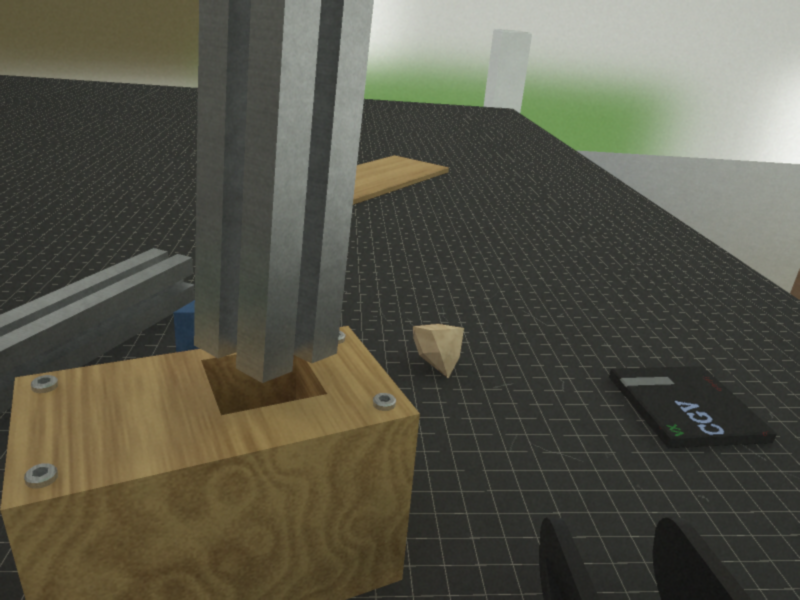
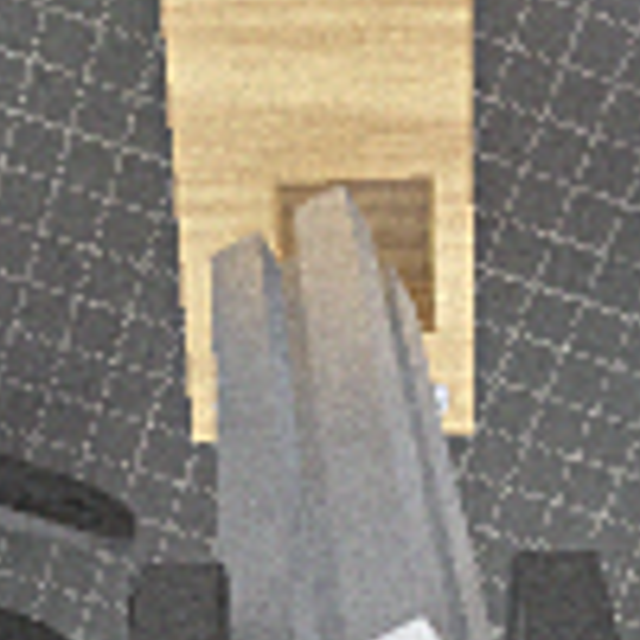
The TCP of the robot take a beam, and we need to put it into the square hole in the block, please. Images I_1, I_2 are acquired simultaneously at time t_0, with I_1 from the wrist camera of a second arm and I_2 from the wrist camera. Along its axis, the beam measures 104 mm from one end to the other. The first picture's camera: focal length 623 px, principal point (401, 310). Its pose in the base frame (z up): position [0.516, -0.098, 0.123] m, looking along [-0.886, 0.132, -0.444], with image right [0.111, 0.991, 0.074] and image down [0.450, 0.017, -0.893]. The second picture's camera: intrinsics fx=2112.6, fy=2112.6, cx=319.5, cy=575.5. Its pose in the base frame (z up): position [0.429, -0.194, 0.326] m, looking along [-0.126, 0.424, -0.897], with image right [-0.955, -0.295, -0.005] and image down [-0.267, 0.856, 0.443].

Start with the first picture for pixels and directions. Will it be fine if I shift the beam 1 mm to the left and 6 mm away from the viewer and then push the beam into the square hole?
Not yet. Swing the beam's tail end 4° to the left and 5° toward the viewer, pivoting on its tip. Twist it 27° clockwise, as seen from its tail end. Then make that move, and push it straight in.
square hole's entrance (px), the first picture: (262, 376)
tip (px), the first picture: (266, 349)
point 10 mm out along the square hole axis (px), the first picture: (261, 336)
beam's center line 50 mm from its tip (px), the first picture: (282, 89)
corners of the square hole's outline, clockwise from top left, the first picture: (200, 360), (296, 344), (327, 394), (221, 415)
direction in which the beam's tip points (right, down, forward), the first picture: [-0.13, 0.93, 0.36]
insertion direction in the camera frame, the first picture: [-0.07, 0.89, 0.44]
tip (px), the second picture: (313, 281)
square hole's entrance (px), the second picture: (355, 258)
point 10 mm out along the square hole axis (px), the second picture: (356, 281)
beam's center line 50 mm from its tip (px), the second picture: (337, 460)
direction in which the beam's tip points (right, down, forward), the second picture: [-0.06, -0.52, 0.85]
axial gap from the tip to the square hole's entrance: 10 mm
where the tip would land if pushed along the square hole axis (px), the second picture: (313, 257)
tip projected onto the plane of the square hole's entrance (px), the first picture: (268, 390)
